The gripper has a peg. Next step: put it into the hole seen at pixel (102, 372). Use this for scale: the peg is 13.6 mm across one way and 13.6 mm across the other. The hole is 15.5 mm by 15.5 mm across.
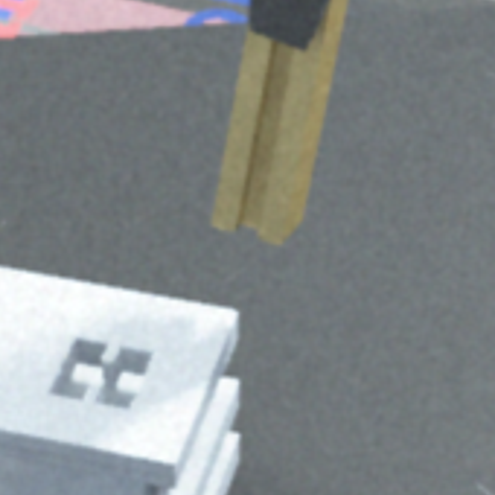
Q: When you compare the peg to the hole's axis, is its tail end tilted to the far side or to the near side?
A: Far side

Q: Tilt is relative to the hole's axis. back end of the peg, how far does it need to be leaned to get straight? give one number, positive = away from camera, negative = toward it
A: -18°

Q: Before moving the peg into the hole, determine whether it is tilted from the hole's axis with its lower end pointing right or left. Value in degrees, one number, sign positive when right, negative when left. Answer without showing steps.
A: -12

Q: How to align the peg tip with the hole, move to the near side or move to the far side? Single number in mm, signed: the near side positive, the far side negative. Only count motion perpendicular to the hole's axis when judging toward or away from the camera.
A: 16.8

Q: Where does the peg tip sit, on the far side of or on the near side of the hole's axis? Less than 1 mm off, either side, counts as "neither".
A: Far side

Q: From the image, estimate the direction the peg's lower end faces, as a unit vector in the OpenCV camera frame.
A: [-0.19, 0.85, 0.50]

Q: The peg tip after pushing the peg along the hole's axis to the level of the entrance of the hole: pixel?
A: [256, 305]

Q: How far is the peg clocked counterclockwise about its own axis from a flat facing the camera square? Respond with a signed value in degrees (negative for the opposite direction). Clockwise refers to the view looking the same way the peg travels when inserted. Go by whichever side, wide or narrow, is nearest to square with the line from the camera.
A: -13

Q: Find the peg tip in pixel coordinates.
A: [256, 225]

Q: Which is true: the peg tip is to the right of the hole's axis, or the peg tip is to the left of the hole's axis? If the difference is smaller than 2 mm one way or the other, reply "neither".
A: Right

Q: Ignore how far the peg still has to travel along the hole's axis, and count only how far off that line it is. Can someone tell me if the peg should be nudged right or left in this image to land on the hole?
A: It should be nudged left.
